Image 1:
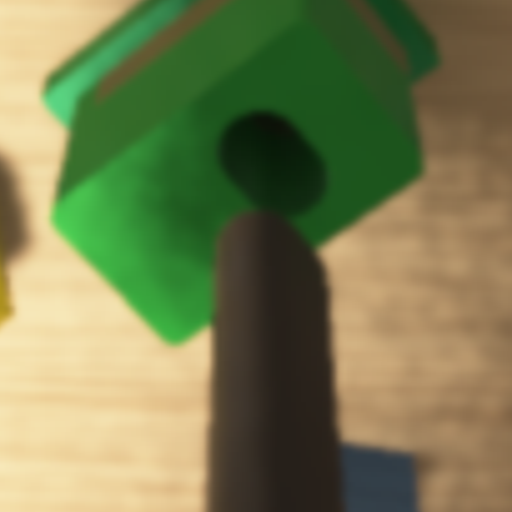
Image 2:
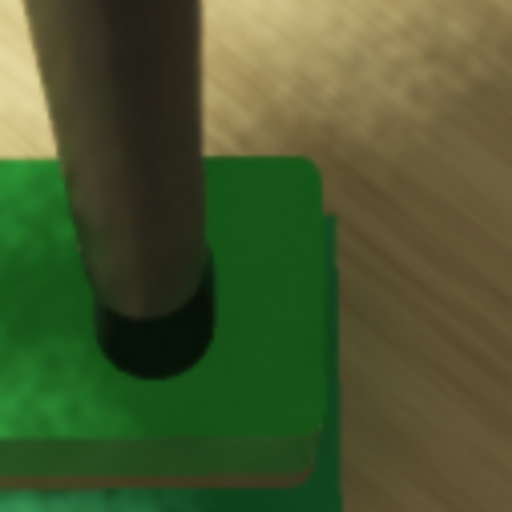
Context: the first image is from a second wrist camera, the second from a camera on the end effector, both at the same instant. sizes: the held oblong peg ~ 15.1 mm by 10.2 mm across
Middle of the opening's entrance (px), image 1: (273, 165)
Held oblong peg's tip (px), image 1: (272, 264)
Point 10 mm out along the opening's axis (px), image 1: (273, 199)
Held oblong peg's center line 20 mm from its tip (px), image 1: (273, 352)
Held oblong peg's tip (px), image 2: (144, 230)
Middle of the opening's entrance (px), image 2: (154, 295)
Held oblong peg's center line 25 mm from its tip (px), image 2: (135, 154)
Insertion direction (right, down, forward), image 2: [-0.02, 0.19, 0.98]
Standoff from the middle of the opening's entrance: 27.0 mm
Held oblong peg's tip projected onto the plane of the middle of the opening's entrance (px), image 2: (152, 294)
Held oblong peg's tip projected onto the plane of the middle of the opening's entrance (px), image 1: (271, 165)
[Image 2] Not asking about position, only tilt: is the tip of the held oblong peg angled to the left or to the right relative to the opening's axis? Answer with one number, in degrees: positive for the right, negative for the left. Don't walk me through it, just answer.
0
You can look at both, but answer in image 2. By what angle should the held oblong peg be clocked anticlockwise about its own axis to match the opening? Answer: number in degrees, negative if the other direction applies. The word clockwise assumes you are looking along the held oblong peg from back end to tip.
0
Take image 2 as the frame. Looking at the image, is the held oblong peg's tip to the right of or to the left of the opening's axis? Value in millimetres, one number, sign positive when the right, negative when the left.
-0.2
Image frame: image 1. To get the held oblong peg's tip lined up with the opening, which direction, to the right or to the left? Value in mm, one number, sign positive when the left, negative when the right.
-0.2
